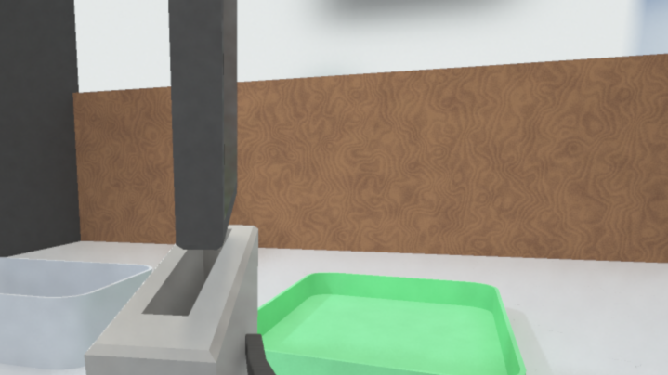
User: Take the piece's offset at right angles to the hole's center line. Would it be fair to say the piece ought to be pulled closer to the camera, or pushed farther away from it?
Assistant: pushed
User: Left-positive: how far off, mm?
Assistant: -4.7 mm
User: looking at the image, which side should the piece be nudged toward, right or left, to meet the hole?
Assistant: left
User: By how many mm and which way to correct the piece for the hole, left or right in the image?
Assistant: 4.7 mm left
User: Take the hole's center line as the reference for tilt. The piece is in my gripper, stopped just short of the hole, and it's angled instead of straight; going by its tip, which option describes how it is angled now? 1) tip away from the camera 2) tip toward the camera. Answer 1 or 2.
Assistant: 2
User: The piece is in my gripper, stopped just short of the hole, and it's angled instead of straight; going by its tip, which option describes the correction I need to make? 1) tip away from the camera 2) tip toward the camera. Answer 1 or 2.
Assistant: 1
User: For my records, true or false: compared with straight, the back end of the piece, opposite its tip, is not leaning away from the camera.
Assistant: False
